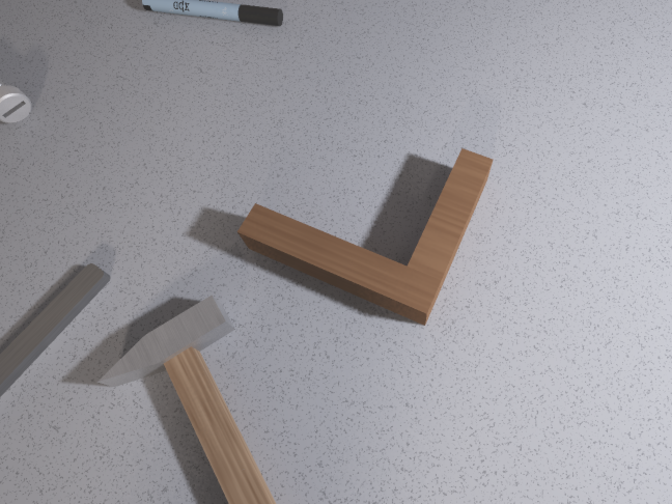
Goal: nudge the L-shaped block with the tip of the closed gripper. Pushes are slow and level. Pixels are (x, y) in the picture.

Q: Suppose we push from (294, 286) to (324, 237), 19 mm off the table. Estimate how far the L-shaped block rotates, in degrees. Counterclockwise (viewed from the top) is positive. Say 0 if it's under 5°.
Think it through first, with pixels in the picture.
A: In the picture, it goes mostly up.
The center of mass is at (386, 244).
The push's line passes left of the center of mass.
Pushing up, left of the center of mass, turns it clockwise.
Answer: -14
